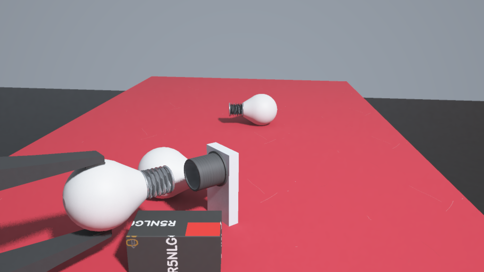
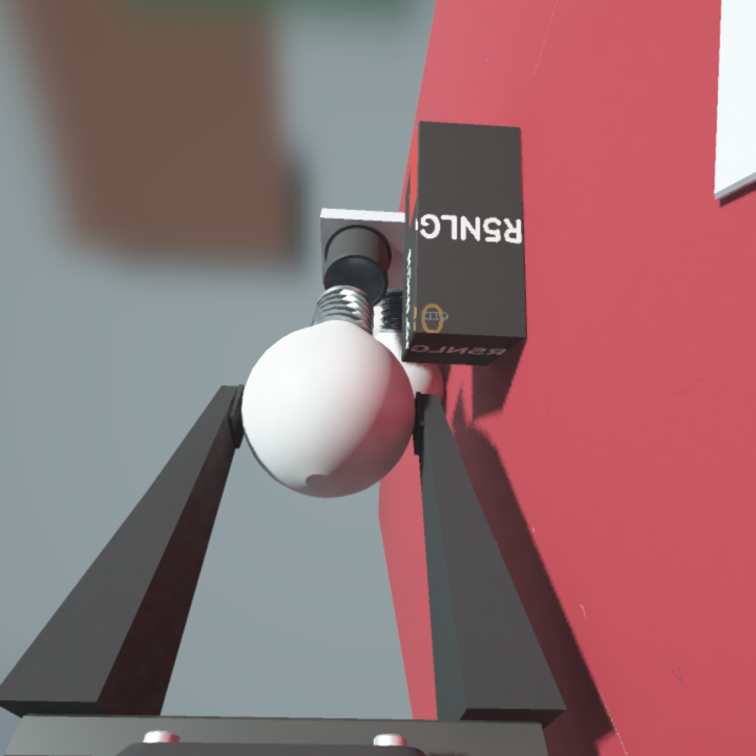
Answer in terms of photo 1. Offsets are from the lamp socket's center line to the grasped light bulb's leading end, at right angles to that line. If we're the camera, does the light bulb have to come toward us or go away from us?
away from us

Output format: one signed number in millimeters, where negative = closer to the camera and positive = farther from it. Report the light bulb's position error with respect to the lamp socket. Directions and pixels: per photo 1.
-3.6

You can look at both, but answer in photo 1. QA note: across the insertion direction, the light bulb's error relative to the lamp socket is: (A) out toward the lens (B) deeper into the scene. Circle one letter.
A

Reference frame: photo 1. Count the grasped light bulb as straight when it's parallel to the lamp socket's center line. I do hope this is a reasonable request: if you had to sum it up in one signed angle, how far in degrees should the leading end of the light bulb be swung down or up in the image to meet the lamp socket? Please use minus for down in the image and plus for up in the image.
+1.5°

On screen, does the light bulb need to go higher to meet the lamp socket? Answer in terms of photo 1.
No
